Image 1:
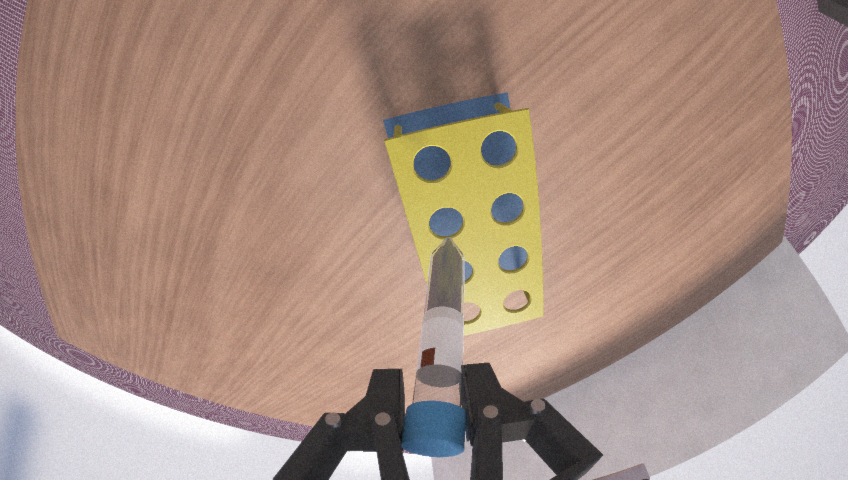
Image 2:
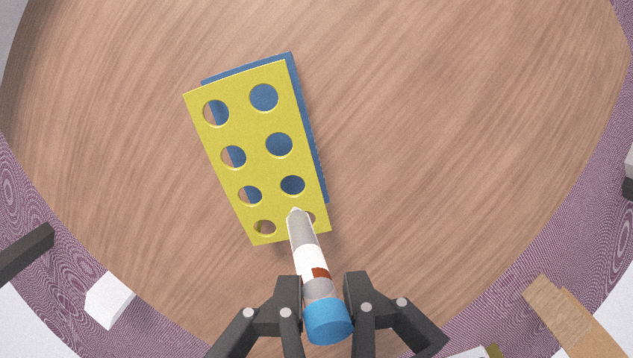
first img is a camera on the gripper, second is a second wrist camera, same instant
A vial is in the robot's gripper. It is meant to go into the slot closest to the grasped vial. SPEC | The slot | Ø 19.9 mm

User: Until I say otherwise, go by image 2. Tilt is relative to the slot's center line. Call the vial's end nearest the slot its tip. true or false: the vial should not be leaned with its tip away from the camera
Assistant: true
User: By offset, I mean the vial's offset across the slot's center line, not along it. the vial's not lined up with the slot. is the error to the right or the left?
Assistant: to the right
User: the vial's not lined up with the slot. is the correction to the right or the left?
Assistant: to the left
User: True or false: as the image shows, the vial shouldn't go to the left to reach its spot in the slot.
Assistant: False
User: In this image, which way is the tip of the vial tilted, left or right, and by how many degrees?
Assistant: Left, 8 degrees
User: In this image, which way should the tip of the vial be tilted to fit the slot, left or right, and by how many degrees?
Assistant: Right, 8 degrees
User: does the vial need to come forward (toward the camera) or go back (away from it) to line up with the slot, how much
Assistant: forward, 3.6 mm
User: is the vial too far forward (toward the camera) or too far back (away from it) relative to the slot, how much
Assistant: too far back, 3.6 mm
